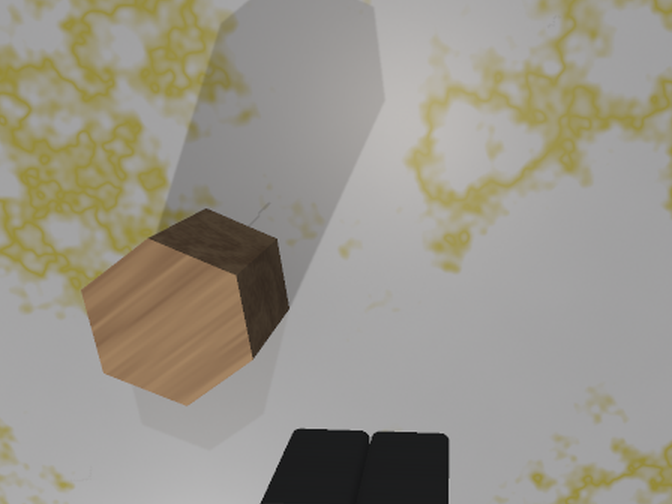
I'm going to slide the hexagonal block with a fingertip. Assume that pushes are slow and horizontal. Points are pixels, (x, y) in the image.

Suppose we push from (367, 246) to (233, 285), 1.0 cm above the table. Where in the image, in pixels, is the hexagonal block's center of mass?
(197, 300)

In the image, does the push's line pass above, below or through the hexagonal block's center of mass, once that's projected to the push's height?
Through it

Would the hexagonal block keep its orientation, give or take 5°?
Yes.
